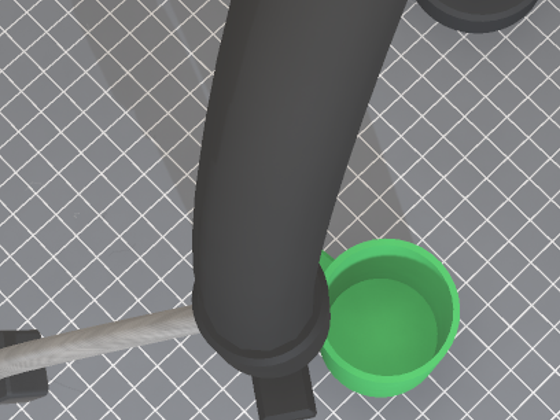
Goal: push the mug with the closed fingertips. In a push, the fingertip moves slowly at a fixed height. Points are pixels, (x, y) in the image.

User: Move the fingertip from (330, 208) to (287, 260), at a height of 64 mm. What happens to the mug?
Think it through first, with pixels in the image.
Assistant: In the image, it goes mostly down.
The center of mass is at (374, 318). Projected to the push's height, it's at (375, 311).
The push's line passes left of the center of mass.
Pushing down, left of the center of mass, turns it counterclockwise.
Answer: It slides, and turns counterclockwise by about 25° (seen from above).
